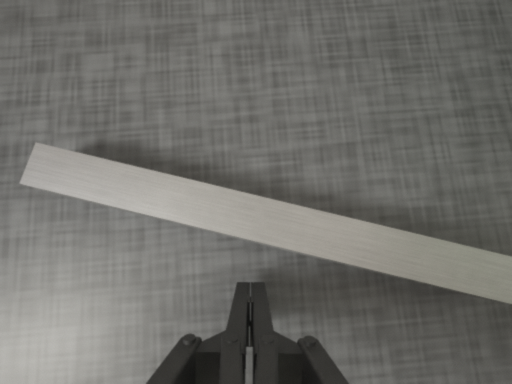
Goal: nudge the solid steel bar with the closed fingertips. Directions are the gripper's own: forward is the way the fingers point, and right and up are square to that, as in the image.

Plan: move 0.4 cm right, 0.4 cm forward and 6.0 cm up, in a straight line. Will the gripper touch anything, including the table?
Yes

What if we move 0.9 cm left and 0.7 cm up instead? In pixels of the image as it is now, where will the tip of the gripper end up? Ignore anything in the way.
(233, 289)

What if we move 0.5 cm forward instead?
(250, 298)

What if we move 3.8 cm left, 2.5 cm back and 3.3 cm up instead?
(164, 257)

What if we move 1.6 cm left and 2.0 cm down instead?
(219, 337)
